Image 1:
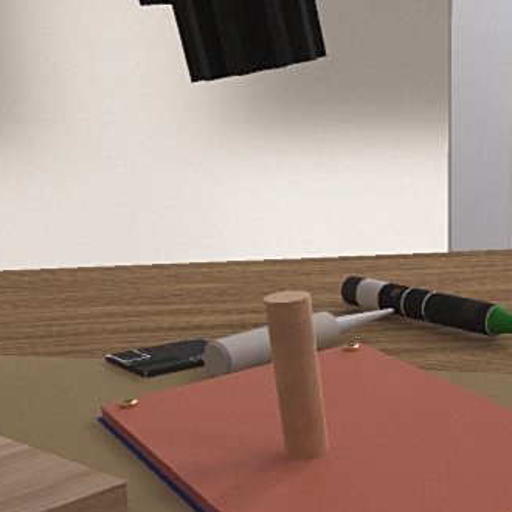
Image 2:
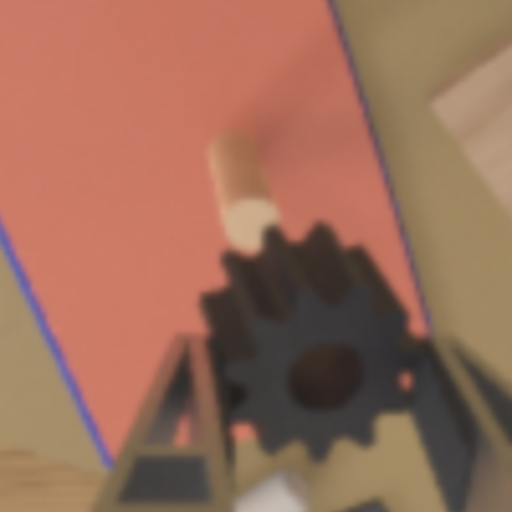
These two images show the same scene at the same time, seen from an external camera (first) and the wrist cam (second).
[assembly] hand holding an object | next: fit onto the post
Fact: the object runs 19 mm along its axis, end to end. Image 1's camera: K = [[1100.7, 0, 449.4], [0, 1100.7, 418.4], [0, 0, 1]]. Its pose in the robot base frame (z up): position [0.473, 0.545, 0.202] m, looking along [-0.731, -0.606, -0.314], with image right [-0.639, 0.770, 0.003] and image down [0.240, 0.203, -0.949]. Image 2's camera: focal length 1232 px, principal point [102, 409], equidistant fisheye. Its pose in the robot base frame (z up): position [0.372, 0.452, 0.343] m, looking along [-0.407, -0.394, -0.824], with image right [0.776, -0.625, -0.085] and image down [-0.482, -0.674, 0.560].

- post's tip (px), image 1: [286, 296]
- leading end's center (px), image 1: [259, 68]
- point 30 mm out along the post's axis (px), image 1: [267, 148]
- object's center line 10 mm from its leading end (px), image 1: [246, 12]
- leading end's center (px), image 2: [291, 306]
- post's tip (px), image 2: [252, 224]
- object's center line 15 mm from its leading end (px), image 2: [319, 362]
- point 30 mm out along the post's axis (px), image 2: [274, 306]
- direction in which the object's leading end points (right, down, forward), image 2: [-0.10, -0.54, 0.84]
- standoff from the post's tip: 45.3 mm
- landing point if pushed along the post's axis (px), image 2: [254, 180]
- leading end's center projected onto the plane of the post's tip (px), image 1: [290, 306]

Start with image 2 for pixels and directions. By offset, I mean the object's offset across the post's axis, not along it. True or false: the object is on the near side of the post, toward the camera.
True

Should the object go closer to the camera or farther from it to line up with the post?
Farther

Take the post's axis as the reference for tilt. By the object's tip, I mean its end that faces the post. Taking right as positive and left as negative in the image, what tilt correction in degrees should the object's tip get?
5°

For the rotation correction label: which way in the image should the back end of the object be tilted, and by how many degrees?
Left, 5°

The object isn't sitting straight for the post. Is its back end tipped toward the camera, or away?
Away

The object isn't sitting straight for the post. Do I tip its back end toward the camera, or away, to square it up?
Toward

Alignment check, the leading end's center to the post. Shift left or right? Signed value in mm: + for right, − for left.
-2.3
